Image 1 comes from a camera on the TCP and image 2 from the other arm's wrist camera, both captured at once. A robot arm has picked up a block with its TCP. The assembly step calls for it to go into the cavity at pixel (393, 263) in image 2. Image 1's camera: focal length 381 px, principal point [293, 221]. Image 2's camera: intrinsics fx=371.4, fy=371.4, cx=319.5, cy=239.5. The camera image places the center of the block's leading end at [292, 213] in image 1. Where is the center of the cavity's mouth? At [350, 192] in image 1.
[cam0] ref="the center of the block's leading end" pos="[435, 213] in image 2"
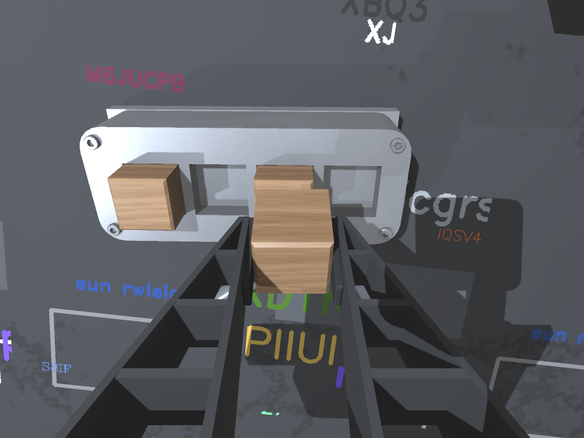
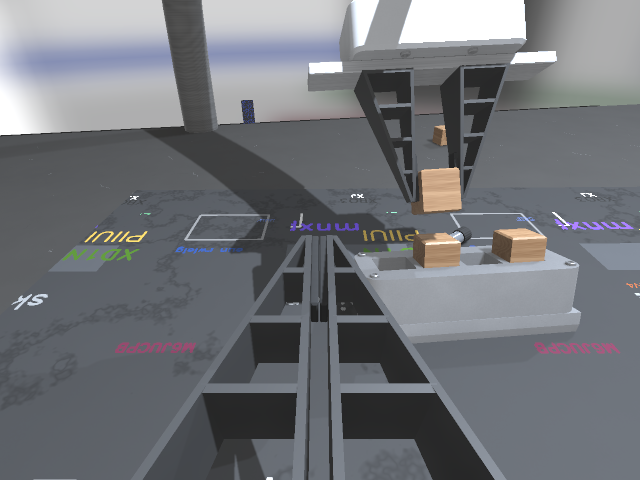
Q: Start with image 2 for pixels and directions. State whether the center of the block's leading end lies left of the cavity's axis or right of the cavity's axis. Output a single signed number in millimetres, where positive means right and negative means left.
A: +22.2
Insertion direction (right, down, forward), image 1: [0.02, -0.48, 0.88]
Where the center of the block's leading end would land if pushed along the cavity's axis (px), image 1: [294, 176]
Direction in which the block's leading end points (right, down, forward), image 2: [0.08, 1.00, 0.03]
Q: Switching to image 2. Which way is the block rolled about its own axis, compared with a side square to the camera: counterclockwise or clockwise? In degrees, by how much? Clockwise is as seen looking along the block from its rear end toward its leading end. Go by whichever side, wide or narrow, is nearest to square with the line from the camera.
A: Counterclockwise, 21 deg
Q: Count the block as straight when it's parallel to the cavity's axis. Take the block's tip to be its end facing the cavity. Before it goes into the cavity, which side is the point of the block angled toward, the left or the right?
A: It's angled toward the right.
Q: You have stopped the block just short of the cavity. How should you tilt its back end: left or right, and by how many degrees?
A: Right, 6°
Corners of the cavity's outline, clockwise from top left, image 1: [324, 165], [381, 166], [375, 217], [321, 216]
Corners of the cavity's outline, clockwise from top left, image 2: [371, 258], [405, 256], [417, 268], [379, 270]
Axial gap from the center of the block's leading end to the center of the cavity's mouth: 30.1 mm
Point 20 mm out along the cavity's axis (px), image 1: [357, 216]
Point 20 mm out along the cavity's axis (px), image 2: [394, 230]
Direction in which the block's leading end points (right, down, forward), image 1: [0.00, -0.68, 0.73]
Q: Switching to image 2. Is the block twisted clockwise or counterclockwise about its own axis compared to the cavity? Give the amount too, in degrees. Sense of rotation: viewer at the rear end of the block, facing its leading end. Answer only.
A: 0 deg
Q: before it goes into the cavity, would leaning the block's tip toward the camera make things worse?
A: yes
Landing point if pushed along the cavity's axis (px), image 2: [433, 264]
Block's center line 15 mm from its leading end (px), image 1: [292, 250]
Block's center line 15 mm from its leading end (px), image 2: [433, 185]
